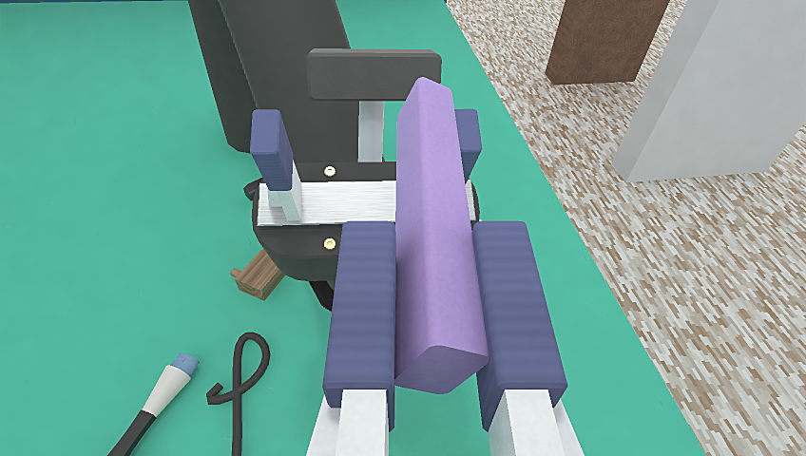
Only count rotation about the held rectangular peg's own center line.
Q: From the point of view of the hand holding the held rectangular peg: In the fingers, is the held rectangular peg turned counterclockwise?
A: no
